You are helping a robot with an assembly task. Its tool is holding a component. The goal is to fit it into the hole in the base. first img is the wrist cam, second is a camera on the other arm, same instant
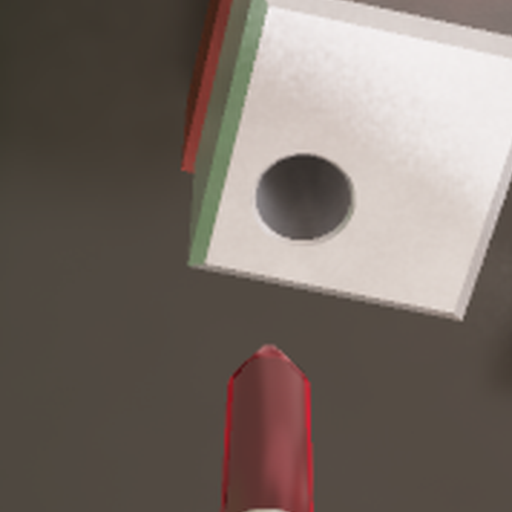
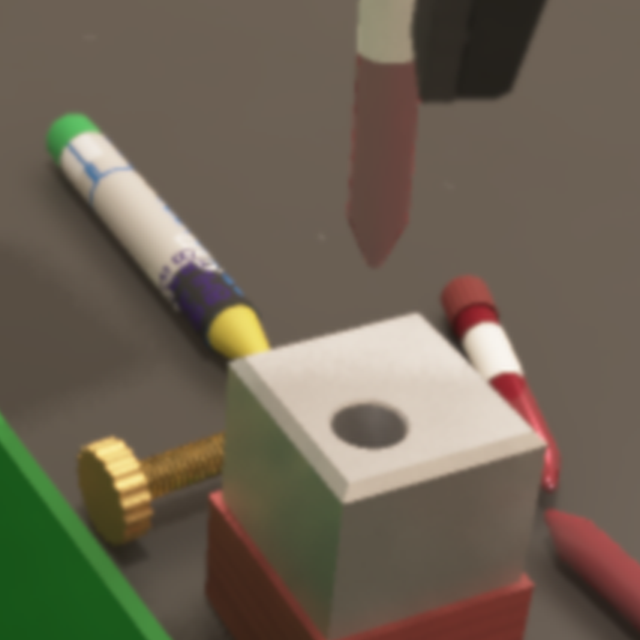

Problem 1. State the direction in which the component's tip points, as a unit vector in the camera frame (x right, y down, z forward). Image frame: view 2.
[0.01, 0.80, 0.60]
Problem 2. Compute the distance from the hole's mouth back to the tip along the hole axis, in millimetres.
31.4 mm
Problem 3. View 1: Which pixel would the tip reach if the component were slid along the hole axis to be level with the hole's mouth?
(267, 212)
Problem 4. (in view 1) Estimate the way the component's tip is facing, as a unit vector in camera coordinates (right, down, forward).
[0.02, -0.50, 0.87]
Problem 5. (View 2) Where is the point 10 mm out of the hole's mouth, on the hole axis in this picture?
(375, 371)
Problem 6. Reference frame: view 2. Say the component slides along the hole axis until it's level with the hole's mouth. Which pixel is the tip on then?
(354, 439)
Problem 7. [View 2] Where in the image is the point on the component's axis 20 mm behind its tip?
(383, 137)
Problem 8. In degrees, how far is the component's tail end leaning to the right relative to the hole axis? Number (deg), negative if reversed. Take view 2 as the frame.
-2
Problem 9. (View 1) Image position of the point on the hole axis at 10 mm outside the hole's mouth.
(305, 241)
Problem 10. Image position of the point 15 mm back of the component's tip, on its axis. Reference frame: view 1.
(268, 433)
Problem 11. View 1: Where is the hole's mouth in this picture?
(303, 200)
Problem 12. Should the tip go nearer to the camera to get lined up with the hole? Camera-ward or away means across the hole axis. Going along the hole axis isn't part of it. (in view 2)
no
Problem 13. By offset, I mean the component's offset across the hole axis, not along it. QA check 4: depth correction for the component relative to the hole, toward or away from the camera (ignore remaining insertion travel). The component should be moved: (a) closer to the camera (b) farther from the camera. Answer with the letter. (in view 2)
b
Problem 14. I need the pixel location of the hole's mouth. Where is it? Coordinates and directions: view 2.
(369, 423)
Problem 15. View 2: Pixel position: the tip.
(374, 264)
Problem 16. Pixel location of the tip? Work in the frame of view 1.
(269, 353)
